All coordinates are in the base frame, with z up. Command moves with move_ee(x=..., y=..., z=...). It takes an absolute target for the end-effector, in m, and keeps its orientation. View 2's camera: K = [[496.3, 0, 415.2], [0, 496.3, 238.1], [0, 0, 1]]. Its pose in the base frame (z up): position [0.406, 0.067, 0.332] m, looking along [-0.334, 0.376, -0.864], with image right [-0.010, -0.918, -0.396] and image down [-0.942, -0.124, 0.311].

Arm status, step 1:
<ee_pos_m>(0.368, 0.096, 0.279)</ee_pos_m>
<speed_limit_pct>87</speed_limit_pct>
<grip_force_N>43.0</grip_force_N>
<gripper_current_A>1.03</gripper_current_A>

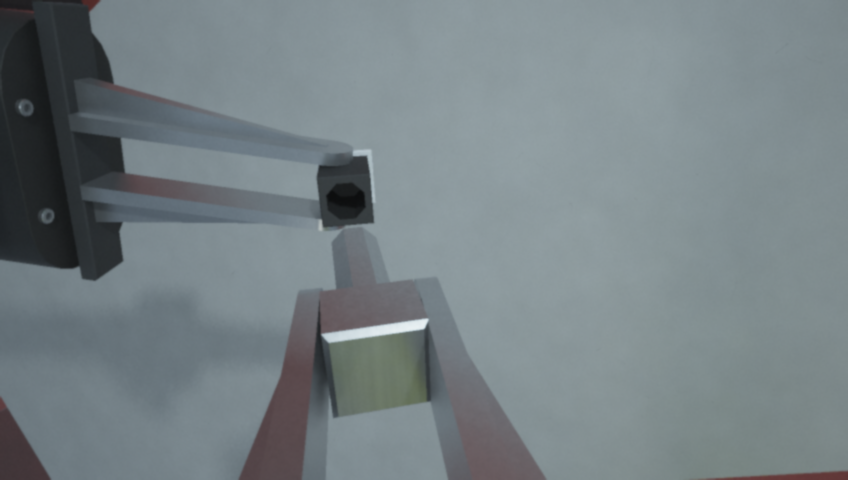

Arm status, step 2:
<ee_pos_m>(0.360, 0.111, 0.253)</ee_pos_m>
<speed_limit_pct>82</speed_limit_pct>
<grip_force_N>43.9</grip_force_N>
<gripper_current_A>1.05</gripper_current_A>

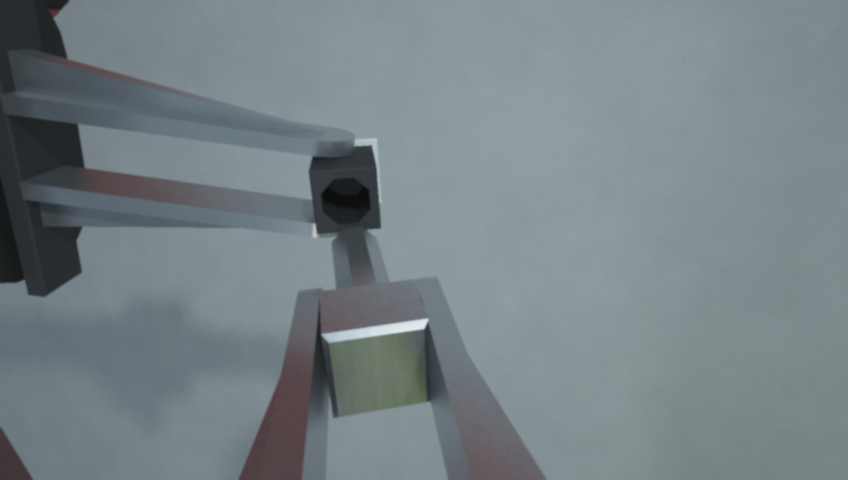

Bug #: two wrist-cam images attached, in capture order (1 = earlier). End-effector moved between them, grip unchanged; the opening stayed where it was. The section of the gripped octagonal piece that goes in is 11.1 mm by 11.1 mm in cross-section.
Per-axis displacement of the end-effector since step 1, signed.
(-0.008, 0.015, -0.026)
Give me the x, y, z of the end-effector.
(0.360, 0.111, 0.253)
